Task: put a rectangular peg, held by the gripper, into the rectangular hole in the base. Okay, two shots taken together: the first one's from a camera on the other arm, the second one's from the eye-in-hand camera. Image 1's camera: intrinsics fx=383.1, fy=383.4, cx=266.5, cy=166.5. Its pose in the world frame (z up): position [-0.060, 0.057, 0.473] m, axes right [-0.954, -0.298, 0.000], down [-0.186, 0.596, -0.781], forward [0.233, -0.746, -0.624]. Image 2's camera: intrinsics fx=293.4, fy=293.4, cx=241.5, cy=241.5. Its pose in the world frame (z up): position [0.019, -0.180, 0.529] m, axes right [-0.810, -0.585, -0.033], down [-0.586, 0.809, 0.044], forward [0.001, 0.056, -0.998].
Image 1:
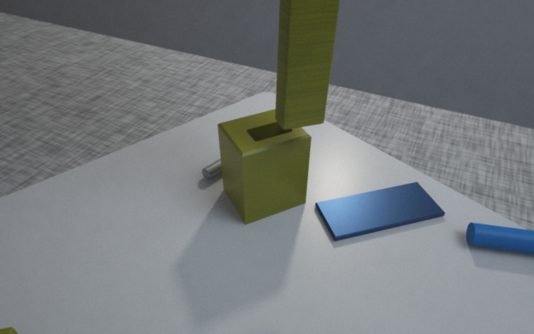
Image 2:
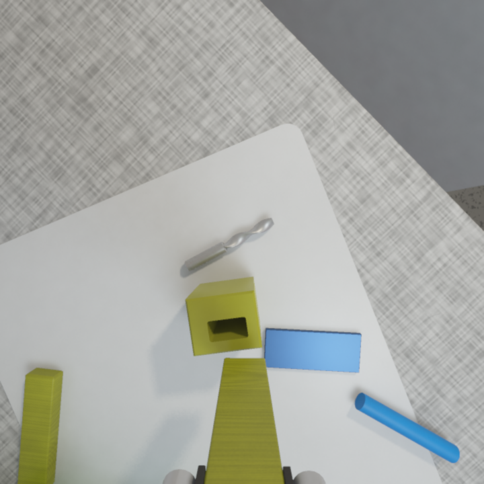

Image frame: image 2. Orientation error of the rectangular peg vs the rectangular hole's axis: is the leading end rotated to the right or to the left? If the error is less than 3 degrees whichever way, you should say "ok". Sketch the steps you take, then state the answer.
Leading end at (244, 367)
50 mm back along its center line: (244, 425)
If it were straight, that would be at (241, 426)
The difference has a component of 2.8 px to the right
At about 2.49 px/mm, that's 2.8 / 2.49 = 1.1 mm
Its rear end leans asin(1.1 / 50) = 1° that way, so its leading end points to the left
Answer: ok

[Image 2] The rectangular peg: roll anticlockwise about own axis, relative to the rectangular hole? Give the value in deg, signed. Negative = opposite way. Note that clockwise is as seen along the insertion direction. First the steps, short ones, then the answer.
Across its leading end, its midline runs from (226, 367) to (263, 367)
Matched to the rectangular hole, that would run from (226, 370) to (262, 365)
So it's rolled about 8° clockwise
Answer: -8

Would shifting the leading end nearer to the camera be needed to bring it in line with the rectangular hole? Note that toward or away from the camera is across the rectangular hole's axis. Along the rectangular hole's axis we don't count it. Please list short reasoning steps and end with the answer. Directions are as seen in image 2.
Image 2: leading end at (244, 367), rectangular hole at (227, 329)
Image 1: leading end at (299, 122), rectangular hole at (269, 130)
Let g be the gap along the axis, d the offset away from image 2's camera, and s the offset to the right in image 2
s ≈ 12.9 mm
In image 2 it looks 18.1 mm out along the axis: 0.34 g + 0.94 d - 0.1 s = 18.1
In image 1 it looks 4.6 mm out along the axis: 0.84 g - 0.54 d + 0.11 s = 4.6
Solving: g = 13.8 mm, d = 15.6 mm
Answer: yes

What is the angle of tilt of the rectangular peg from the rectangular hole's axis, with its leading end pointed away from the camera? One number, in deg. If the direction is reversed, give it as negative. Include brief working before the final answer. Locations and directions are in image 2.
Leading end at (244, 367)
50 mm back along its center line: (244, 425)
If it were straight, that would be at (241, 426)
The difference has a component of 0.9 px nearer to the camera
At about 2.41 px/mm, that's 0.9 / 2.41 = 0.4 mm
Its rear end leans asin(0.4 / 50) = 0° that way
Answer: 0

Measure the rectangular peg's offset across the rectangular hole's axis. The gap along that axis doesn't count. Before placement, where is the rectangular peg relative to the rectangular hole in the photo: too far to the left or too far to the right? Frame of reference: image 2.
It's too far to the right.

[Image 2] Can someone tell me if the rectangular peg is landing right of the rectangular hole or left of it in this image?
It's landing right of it.

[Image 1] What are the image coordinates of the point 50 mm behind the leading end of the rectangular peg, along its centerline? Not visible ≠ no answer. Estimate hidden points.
(307, 26)

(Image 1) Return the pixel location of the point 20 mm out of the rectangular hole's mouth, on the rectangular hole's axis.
(269, 99)

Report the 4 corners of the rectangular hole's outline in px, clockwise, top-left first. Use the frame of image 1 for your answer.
(245, 130), (282, 120), (293, 131), (255, 141)

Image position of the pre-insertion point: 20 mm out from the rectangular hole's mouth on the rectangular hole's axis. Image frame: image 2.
(224, 342)

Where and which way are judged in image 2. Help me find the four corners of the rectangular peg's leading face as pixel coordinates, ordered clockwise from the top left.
(226, 358), (263, 359), (263, 376), (226, 376)

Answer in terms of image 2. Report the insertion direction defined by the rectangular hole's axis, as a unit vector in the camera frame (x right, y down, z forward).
[0.03, -0.04, 1.00]

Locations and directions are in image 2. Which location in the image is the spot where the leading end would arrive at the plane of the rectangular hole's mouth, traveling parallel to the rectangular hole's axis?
(245, 357)

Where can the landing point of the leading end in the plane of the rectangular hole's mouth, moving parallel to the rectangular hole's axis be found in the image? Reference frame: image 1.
(297, 143)

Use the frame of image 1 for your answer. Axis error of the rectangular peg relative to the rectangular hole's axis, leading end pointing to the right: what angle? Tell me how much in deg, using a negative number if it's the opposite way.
-1
